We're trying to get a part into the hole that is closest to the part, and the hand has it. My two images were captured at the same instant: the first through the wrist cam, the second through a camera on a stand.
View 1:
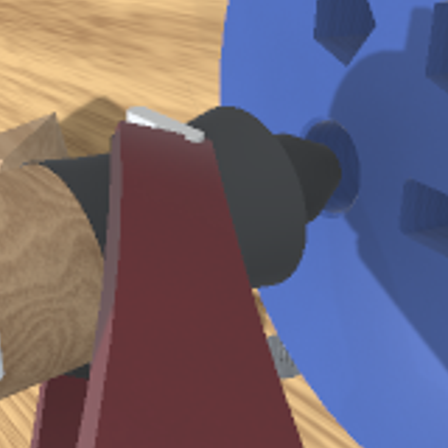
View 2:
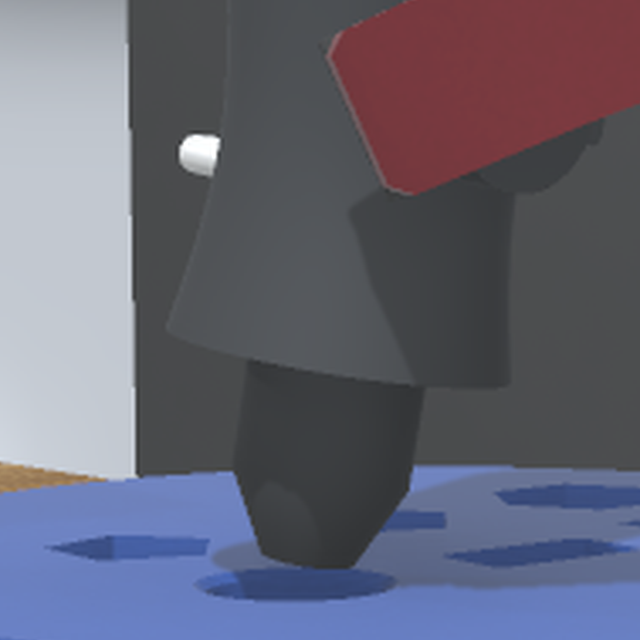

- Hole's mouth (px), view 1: (325, 167)
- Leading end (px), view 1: (323, 167)
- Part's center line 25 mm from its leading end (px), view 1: (215, 206)
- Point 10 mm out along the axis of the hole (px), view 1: (281, 174)
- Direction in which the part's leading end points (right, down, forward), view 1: [0.83, -0.25, 0.50]
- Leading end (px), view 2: (307, 558)
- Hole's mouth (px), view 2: (296, 583)
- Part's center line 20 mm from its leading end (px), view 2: (340, 346)
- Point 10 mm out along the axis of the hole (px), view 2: (295, 475)
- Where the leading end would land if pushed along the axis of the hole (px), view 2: (307, 580)
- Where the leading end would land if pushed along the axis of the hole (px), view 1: (332, 165)
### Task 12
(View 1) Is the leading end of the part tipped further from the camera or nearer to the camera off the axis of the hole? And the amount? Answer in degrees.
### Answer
4° further
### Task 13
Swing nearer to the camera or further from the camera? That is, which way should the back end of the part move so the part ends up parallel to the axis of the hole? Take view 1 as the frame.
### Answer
Further
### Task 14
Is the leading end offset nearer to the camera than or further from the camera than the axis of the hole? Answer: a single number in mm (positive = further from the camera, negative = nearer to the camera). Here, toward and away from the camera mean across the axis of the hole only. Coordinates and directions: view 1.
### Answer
-2.1
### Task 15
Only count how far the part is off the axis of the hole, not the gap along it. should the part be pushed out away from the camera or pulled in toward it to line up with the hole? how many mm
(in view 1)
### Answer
pushed out away from the camera, 2.1 mm
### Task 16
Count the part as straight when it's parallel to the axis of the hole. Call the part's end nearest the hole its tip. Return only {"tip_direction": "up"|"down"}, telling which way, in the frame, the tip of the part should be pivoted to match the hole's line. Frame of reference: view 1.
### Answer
{"tip_direction": "down"}
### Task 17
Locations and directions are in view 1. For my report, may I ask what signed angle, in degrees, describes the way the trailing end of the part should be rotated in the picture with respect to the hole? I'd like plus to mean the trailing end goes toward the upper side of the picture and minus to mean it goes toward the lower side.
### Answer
+9°
